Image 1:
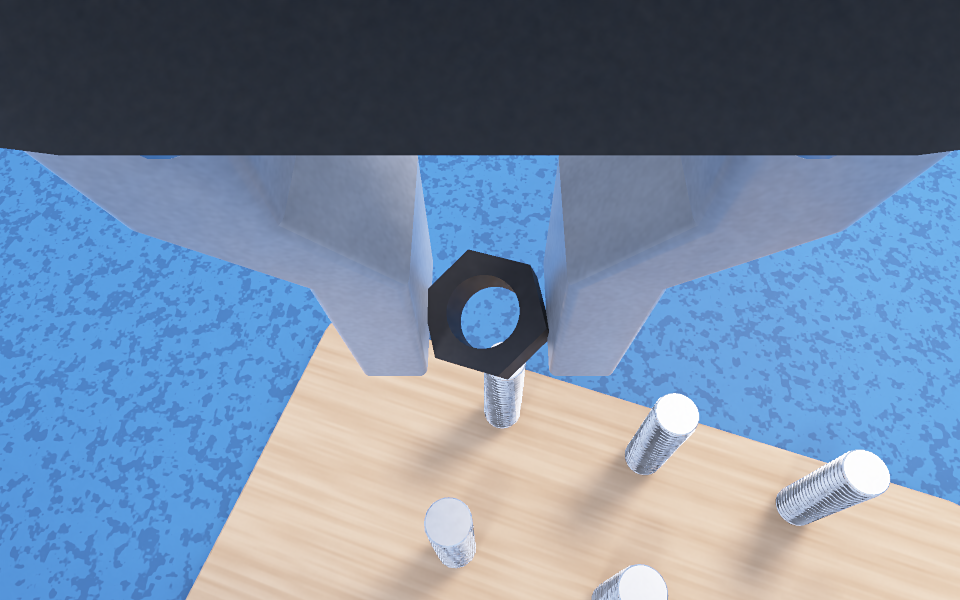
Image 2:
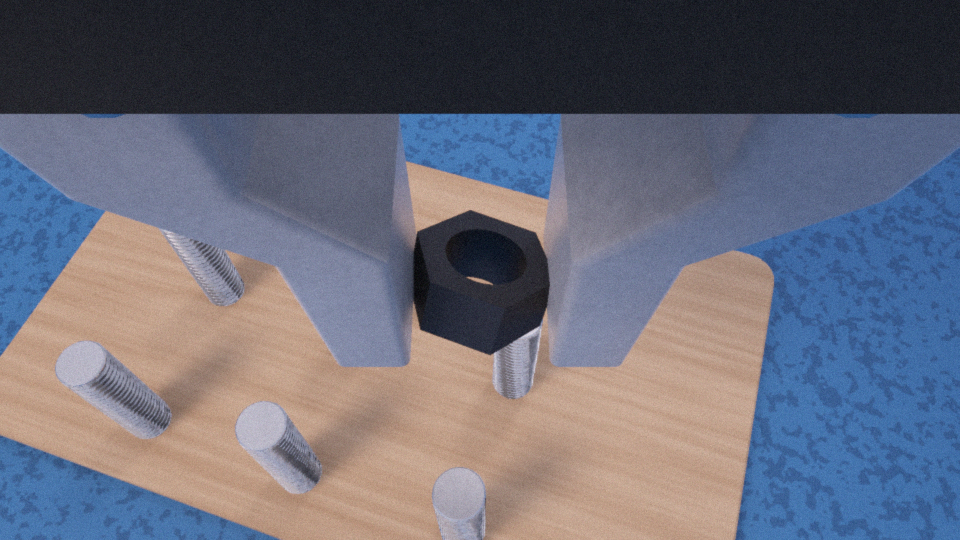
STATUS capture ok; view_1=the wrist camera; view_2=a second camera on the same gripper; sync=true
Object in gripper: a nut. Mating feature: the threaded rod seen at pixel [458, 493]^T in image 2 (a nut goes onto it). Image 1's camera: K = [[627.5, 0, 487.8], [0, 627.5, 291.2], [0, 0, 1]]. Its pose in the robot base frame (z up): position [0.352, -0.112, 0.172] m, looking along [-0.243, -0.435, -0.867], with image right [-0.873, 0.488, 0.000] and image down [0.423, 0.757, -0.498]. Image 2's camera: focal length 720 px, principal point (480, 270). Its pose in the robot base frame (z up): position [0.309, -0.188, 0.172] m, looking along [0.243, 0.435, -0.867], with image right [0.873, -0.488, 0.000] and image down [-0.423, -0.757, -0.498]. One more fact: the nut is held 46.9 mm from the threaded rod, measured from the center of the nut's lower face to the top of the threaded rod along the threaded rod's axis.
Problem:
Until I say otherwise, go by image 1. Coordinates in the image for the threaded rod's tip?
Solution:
(504, 360)
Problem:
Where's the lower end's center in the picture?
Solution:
(494, 320)
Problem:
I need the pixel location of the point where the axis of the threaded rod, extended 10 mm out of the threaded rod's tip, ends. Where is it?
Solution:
(506, 341)
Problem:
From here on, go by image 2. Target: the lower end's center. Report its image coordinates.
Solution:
(473, 303)
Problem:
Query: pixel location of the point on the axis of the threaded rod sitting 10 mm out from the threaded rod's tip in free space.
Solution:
(457, 479)
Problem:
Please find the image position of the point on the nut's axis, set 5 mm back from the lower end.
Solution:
(480, 276)
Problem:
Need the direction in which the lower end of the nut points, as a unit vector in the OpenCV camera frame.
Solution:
[-0.20, 0.74, 0.65]
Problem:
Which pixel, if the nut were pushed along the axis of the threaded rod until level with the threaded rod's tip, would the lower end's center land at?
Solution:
(475, 417)
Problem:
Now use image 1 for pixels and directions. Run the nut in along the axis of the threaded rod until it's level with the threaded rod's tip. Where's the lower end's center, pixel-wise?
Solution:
(492, 419)
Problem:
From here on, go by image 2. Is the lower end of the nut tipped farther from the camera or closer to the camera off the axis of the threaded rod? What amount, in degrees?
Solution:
18 degrees closer
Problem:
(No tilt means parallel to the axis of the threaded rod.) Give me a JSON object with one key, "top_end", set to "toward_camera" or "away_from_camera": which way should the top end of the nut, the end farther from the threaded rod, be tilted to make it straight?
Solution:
{"top_end": "toward_camera"}
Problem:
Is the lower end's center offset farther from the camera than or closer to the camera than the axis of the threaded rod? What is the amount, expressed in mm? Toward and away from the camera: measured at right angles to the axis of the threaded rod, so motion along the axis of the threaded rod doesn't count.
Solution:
13.8 mm farther
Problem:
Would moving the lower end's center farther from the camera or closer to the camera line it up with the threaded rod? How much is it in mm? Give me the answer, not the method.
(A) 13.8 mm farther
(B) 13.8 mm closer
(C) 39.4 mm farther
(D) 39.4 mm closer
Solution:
B
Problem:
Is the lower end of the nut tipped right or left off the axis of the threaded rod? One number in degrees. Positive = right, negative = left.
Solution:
-13
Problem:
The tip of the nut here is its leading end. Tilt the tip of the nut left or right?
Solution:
Right
